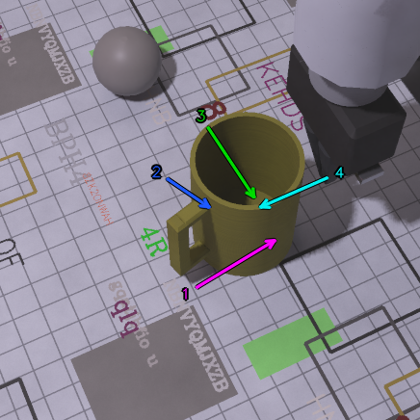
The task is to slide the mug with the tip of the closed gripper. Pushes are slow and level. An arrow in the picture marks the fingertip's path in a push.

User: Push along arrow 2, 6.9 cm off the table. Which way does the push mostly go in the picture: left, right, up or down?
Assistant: right

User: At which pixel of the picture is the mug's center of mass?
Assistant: [238, 206]

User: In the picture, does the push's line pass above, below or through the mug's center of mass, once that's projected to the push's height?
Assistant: Below it

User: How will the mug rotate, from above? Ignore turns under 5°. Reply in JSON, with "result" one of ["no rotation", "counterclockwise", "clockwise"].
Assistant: {"result": "counterclockwise"}
